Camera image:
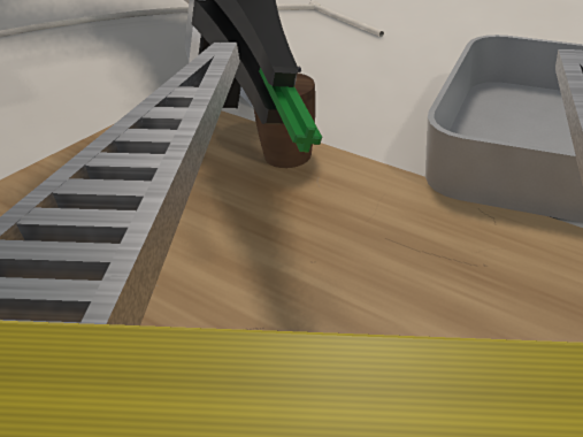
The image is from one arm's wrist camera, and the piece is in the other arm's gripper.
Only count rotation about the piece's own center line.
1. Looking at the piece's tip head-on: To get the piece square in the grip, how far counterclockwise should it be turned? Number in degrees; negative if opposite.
5

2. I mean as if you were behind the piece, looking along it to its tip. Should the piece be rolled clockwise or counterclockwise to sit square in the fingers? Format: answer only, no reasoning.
clockwise

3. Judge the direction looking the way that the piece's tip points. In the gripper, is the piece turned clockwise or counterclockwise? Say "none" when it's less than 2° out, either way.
counterclockwise

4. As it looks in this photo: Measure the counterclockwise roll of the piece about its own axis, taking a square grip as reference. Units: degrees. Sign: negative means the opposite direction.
-5
